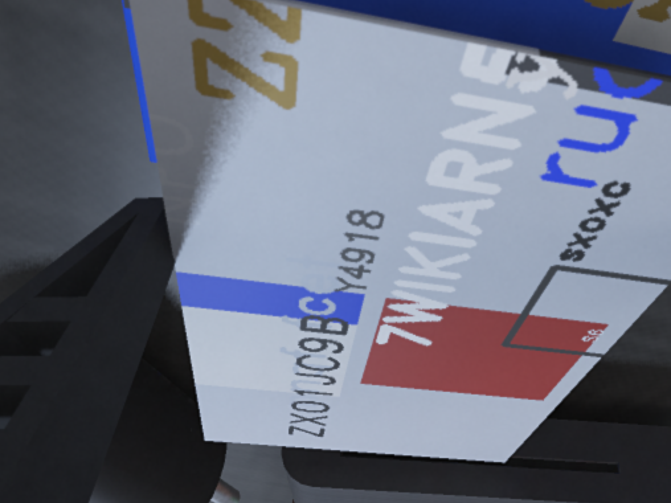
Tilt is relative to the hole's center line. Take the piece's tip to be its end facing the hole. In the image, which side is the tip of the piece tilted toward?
Left

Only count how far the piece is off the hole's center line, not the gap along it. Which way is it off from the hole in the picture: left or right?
Left

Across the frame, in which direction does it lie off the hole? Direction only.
left

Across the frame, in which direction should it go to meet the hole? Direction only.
right

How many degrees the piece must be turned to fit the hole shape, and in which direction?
1.9° clockwise

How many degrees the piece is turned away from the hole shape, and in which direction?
1.9° counterclockwise

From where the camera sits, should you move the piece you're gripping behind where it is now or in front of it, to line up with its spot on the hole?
Behind

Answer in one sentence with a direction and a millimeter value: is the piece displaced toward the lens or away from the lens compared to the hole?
It is displaced 6.7 mm toward the lens.

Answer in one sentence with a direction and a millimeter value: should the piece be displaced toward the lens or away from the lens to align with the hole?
It should be displaced 6.7 mm away from the lens.
